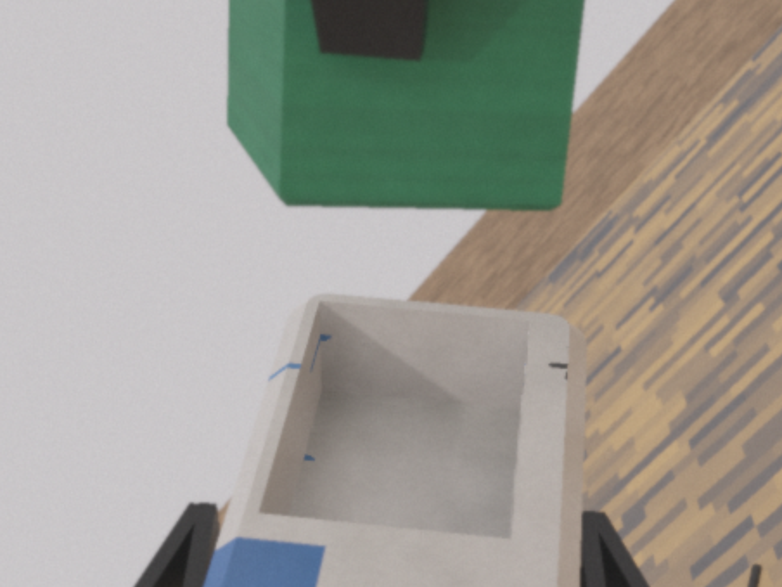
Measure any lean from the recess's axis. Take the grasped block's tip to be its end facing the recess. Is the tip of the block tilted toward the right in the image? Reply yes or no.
no
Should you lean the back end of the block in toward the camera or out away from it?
toward
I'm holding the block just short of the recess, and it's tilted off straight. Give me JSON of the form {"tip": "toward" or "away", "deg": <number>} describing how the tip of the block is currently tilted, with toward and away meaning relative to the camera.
{"tip": "toward", "deg": 19}
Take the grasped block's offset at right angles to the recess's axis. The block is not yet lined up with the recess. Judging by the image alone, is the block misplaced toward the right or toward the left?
Toward the left
